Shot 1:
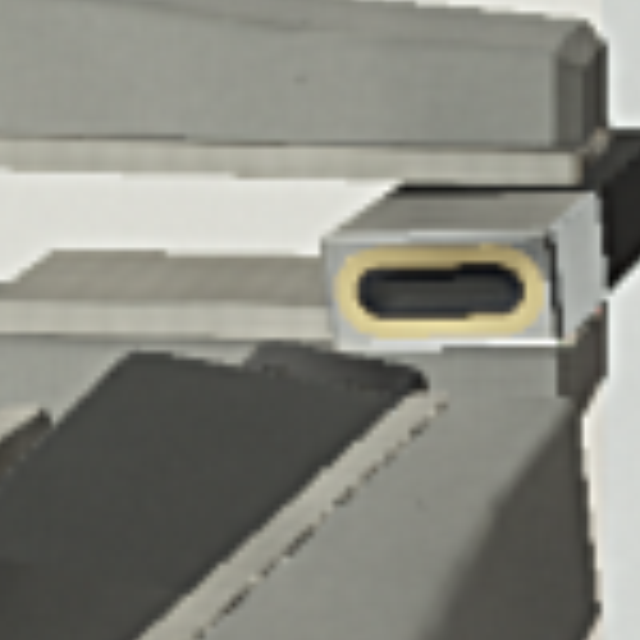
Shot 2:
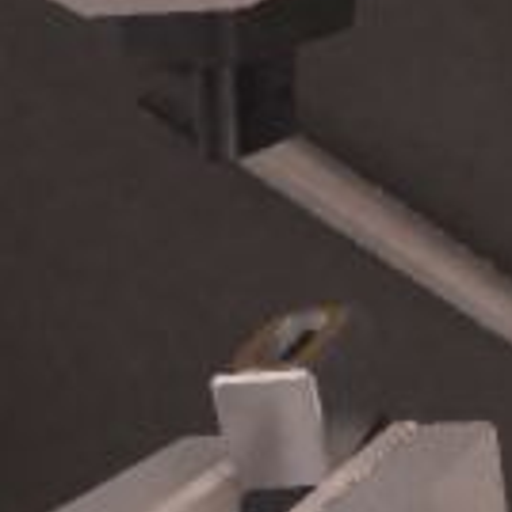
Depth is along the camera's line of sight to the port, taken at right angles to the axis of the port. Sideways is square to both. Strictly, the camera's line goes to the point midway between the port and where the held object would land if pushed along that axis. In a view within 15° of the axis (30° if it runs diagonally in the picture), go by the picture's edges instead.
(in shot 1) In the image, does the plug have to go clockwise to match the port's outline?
No.

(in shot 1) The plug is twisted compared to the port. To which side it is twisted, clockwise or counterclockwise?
Clockwise

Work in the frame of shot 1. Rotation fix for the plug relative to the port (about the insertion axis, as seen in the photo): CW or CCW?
CCW

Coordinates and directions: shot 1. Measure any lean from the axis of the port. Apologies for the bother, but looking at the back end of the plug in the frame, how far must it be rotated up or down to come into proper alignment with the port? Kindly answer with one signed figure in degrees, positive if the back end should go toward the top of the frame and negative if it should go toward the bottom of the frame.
+8.0°

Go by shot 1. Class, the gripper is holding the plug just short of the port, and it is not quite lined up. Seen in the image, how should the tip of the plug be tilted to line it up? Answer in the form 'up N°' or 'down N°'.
down 8.0°

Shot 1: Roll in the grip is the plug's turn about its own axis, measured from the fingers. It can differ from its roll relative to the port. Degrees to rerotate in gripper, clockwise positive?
-14.2°
